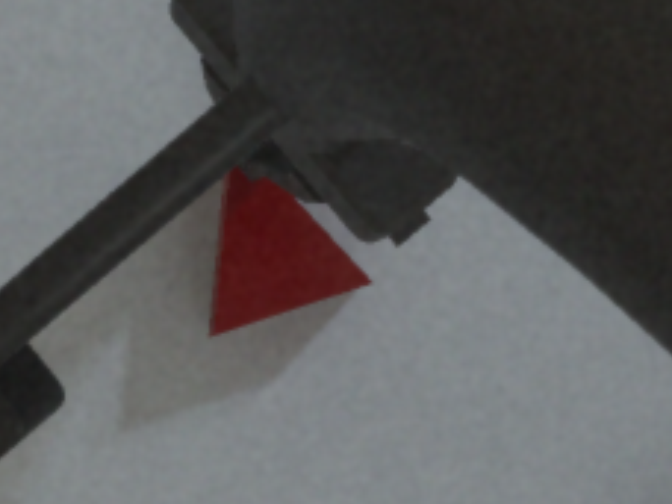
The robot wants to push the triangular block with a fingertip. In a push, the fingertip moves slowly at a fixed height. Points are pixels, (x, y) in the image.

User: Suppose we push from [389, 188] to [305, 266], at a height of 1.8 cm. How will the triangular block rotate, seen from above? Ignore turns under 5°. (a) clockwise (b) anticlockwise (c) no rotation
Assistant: a
